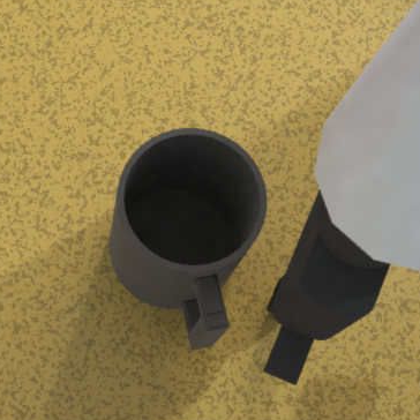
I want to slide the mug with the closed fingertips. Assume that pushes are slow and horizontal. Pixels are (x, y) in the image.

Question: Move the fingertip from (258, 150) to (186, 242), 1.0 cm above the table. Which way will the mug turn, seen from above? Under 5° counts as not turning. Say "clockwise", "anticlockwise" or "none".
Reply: none
